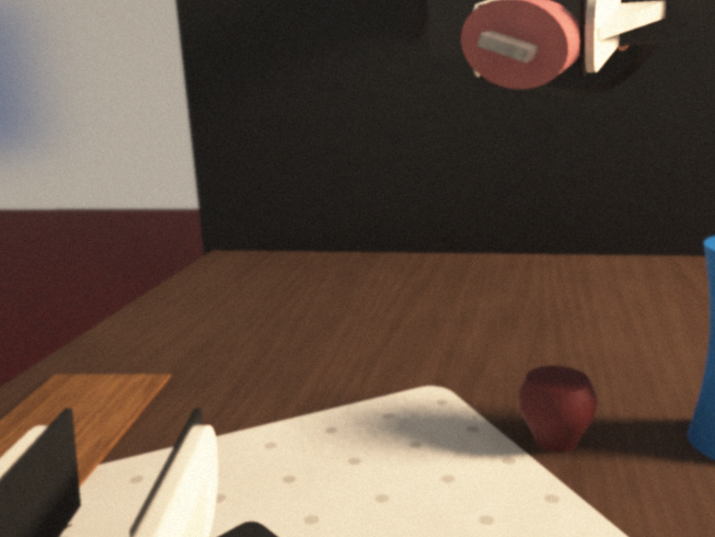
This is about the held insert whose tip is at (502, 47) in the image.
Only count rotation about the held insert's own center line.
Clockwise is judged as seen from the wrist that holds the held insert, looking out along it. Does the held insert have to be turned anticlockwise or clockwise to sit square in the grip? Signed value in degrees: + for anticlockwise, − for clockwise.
-21
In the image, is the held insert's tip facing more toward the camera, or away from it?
Toward
